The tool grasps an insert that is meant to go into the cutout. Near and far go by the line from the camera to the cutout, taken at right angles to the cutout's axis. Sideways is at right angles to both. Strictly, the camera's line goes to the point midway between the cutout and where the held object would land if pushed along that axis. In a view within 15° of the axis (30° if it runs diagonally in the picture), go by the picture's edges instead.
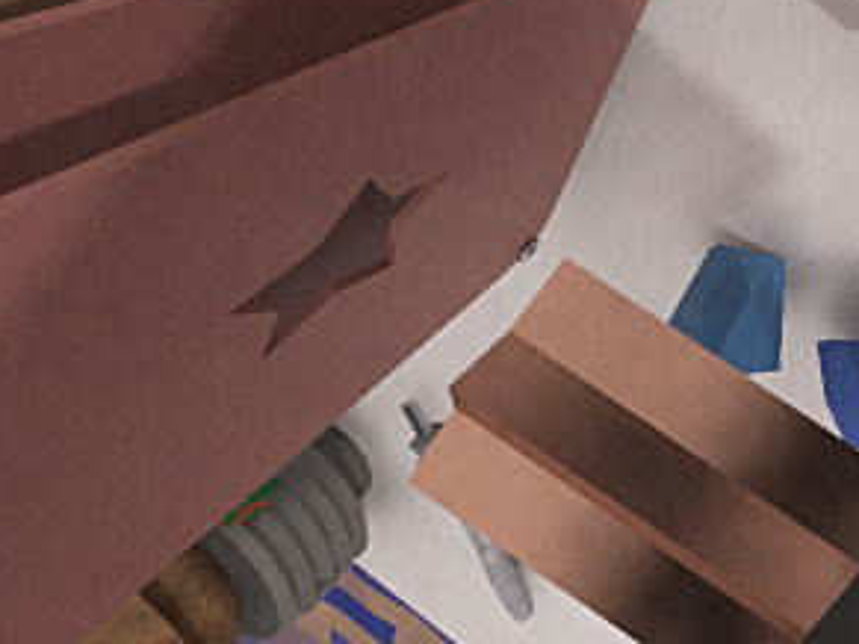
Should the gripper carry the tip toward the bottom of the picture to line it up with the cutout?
Yes
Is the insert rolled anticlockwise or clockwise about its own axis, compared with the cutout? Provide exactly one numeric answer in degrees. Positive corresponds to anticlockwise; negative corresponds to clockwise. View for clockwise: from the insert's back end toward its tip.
-23
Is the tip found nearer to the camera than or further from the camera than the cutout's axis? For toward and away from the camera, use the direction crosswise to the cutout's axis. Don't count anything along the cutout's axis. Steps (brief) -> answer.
Tip at x=505, y=355, cutout at x=347, y=254
Gap along the axis ≈ 26.0 mm
Pushed straight in, it lands at x=328, y=218
Its miss has a component of 40.5 px nearer to the camera
Scale that way ≈ 3.35 px/mm
Offset = 40.5 / 3.35 = 12.1 mm
Answer: Nearer
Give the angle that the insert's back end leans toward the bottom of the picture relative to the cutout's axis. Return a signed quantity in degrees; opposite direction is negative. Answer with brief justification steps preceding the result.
Tip at x=505, y=355
30 mm back along its center line: x=730, y=506
If it were straight, that would be at x=721, y=521
The difference has a component of 17.1 px toward the top of the picture
At about 11.58 px/mm, that's 17.1 / 11.58 = 1.5 mm
Its back end leans asin(1.5 / 30) = 3° that way, so its tip points toward the bottom of the picture
Answer: -3
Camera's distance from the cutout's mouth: 12.3 cm
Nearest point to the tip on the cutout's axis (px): x=509, y=379
